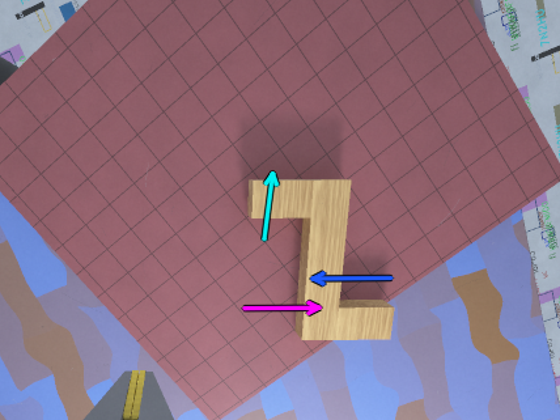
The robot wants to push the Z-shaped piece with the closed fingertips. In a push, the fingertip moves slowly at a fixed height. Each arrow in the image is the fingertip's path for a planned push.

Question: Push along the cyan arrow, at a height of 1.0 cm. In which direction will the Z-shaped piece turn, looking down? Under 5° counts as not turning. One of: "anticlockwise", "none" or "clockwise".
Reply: clockwise
